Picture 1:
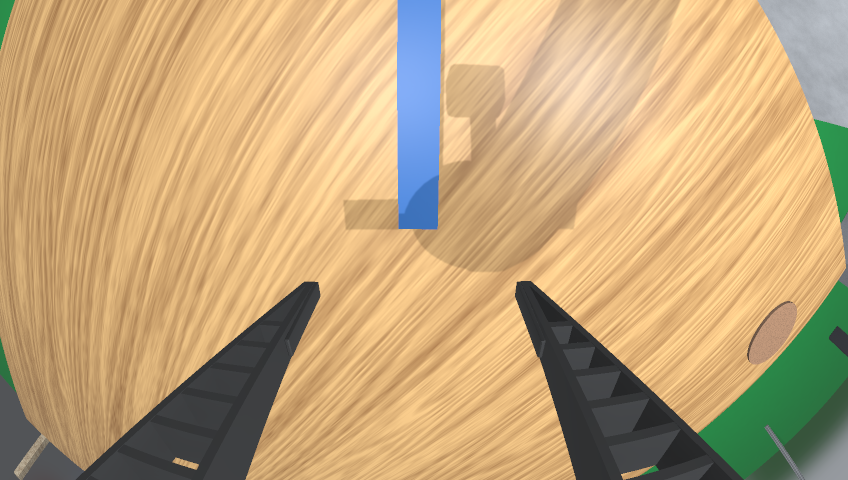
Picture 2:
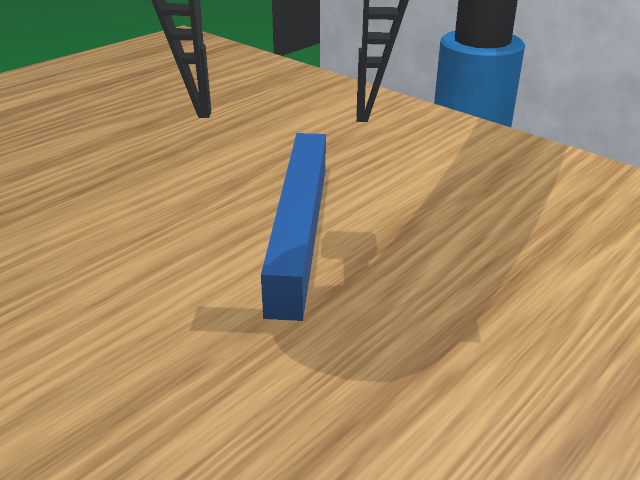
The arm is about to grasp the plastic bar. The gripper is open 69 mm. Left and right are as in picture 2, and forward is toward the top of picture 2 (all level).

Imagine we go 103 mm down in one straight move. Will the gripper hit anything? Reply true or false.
false
